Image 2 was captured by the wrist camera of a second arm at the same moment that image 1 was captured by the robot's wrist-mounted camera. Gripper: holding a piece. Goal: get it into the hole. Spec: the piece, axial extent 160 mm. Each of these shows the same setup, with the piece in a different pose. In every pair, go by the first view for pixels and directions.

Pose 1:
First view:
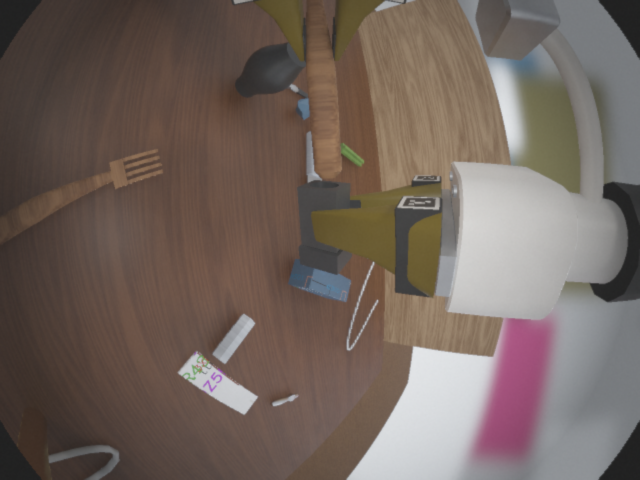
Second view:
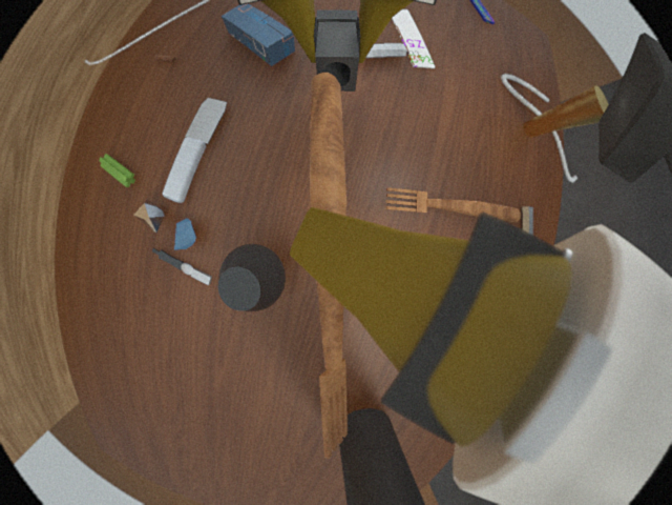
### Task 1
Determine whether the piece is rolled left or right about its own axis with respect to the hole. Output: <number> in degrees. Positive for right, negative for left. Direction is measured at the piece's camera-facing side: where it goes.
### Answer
24

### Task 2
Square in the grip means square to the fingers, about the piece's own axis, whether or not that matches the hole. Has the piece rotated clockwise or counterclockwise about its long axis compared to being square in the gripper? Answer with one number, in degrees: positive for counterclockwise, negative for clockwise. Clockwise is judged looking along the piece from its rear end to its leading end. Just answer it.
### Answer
-5

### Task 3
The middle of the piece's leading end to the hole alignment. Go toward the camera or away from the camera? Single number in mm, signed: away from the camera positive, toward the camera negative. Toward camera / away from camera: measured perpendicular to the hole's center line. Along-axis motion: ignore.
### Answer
-4.4

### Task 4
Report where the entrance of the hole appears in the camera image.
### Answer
(324, 184)

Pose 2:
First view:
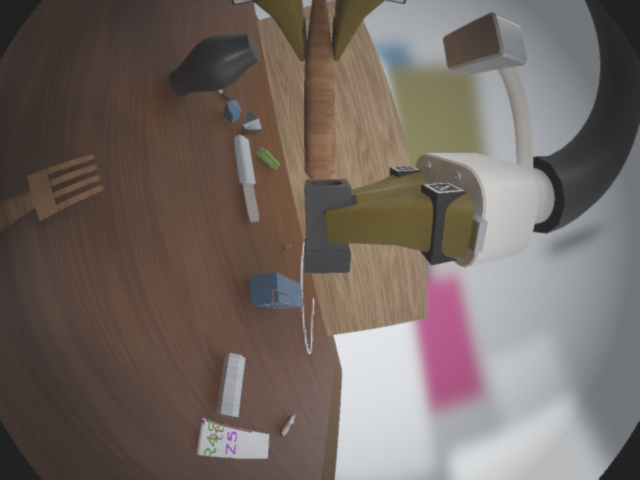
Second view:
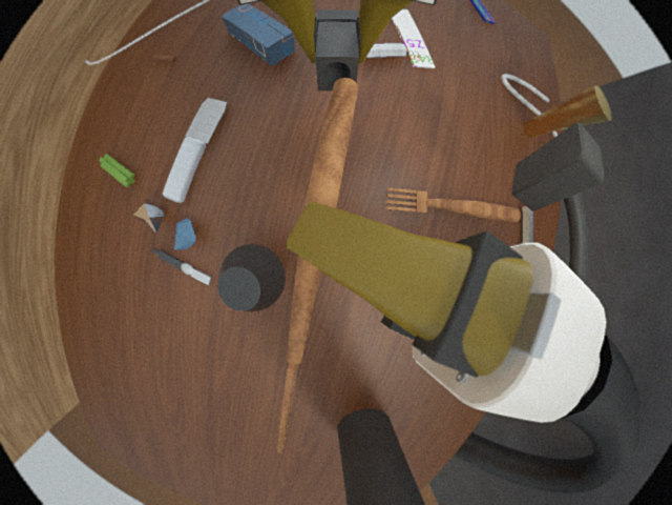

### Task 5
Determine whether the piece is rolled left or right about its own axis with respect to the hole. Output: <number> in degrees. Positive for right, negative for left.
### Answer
-1

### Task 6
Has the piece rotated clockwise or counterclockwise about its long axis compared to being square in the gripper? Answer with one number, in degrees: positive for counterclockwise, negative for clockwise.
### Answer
0

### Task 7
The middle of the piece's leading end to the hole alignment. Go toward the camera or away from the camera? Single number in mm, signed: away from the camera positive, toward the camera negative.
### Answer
5.0

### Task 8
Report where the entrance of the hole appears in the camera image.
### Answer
(326, 182)

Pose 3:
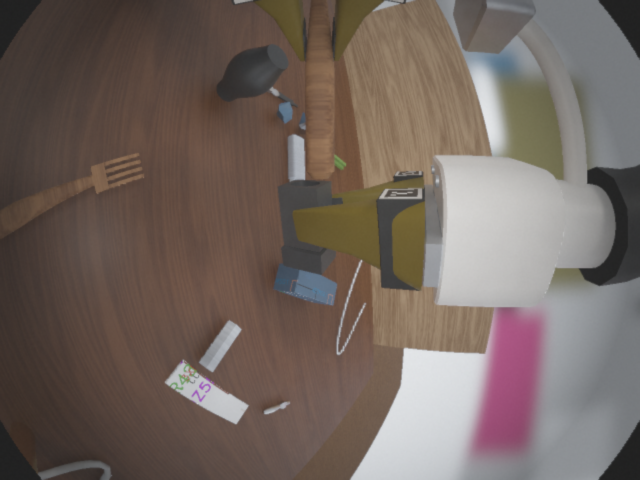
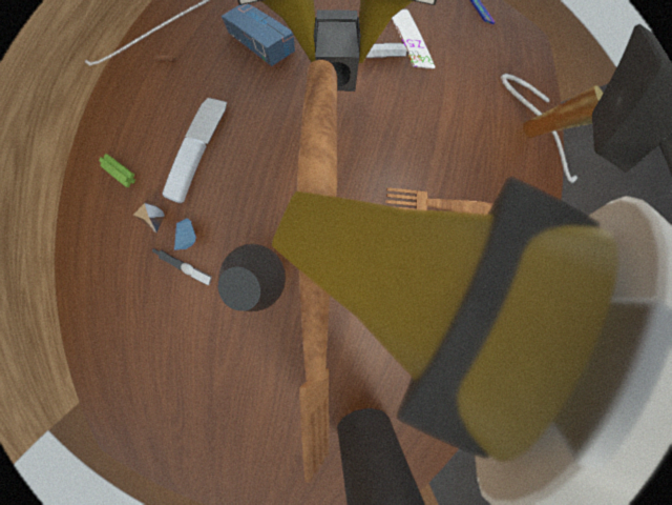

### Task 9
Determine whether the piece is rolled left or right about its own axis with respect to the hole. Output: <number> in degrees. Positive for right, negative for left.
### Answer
18

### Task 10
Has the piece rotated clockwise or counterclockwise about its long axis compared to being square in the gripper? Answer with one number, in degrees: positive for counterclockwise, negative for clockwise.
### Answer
-7

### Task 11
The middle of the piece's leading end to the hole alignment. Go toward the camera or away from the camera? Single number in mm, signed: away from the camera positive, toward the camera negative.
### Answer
-2.8

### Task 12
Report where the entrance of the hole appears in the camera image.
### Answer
(305, 183)

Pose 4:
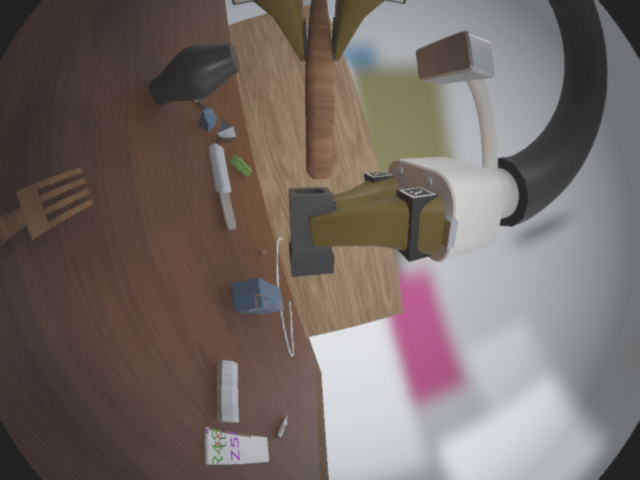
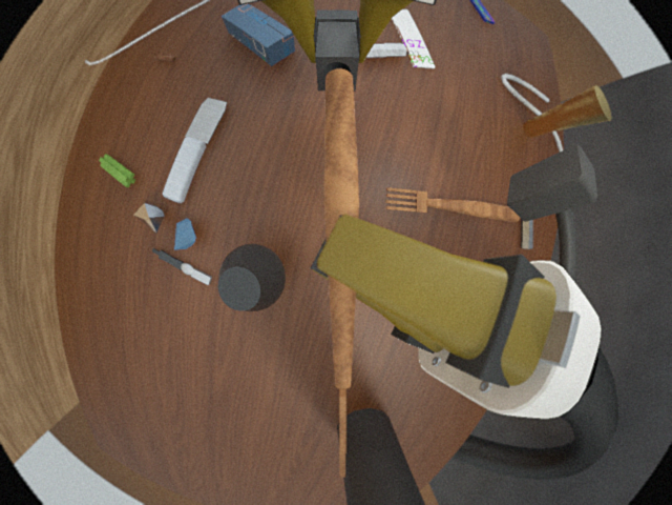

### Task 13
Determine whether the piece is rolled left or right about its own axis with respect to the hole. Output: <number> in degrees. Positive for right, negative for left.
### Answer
2

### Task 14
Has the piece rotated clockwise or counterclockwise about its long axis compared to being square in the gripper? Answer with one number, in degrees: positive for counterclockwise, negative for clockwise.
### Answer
12

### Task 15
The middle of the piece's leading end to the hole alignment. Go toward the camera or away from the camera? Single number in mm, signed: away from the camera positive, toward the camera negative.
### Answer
-0.1

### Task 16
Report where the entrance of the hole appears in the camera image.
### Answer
(309, 191)

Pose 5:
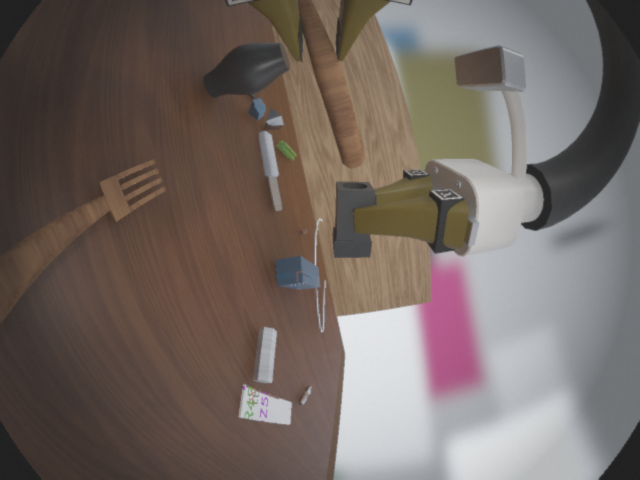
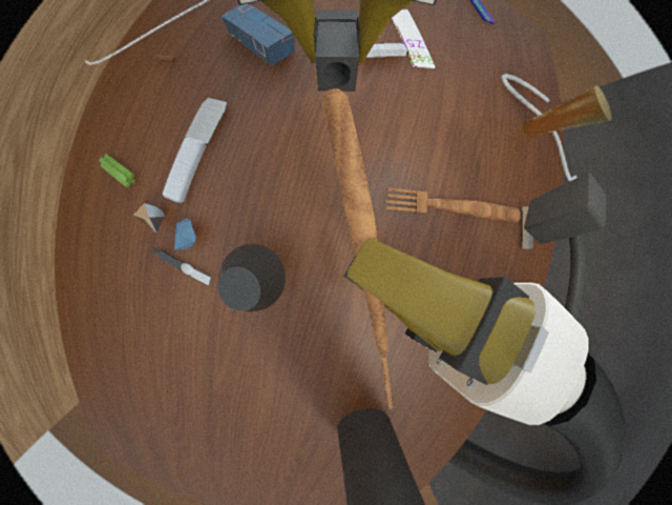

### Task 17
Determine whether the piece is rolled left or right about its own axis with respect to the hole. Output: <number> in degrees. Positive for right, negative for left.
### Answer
6

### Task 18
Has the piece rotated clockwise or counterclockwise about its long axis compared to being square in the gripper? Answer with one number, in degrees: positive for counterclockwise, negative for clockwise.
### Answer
8

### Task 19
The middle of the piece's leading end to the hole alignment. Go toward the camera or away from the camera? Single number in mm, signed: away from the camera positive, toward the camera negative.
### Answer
-1.7

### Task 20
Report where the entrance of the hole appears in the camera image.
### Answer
(354, 185)
